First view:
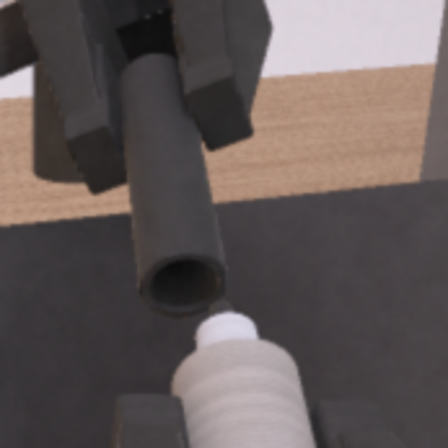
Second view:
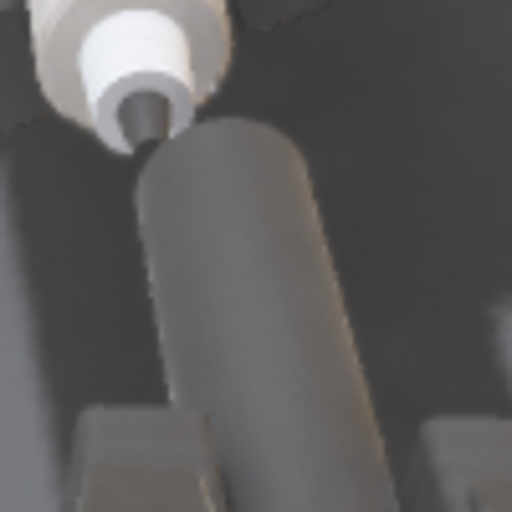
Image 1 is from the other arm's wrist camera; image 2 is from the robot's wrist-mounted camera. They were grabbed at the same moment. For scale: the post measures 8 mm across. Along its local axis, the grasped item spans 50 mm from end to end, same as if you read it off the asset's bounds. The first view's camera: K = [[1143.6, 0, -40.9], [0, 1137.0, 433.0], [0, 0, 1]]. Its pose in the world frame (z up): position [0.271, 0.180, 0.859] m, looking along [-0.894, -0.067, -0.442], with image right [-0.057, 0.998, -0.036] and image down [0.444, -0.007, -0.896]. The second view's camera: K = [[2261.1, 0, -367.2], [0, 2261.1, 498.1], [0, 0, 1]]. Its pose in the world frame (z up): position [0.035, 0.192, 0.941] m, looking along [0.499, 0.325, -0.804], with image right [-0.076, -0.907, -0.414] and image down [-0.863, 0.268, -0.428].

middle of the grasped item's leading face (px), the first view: [183, 286]
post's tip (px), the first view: [220, 307]
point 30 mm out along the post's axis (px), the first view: [196, 171]
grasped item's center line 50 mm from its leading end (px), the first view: [153, 87]
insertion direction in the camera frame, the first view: [-0.04, 0.73, -0.68]
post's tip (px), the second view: [151, 153]
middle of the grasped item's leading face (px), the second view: [220, 187]
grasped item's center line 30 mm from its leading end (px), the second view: [284, 473]
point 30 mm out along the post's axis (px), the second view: [199, 423]
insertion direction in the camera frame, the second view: [0.07, -0.66, 0.75]
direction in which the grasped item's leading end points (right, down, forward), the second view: [0.07, -0.66, 0.75]
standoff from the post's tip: 5 mm
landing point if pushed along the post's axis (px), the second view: [210, 145]
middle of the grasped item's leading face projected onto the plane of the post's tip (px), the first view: [187, 313]
